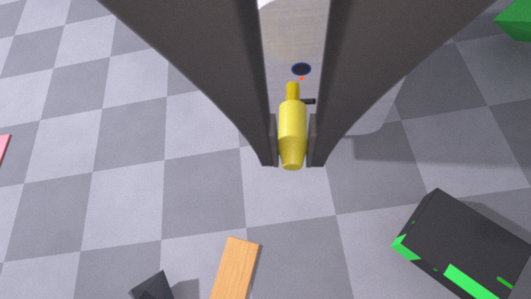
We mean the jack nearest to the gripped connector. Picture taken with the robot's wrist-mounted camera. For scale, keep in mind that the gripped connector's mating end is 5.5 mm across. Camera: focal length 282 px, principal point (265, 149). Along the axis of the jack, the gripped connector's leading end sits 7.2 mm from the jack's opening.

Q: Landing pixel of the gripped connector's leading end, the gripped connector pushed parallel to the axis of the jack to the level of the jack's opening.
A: (293, 69)
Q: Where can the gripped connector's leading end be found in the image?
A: (292, 84)
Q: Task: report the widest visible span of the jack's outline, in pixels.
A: 15
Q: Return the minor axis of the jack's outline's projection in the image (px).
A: 10
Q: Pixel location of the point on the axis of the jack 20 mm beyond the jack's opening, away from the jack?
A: (301, 111)
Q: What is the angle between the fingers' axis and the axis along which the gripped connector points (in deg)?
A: 90.0
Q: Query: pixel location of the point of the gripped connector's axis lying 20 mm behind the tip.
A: (292, 128)
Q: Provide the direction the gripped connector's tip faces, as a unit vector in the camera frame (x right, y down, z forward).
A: [0.05, -0.92, 0.40]
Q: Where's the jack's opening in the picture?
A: (301, 69)
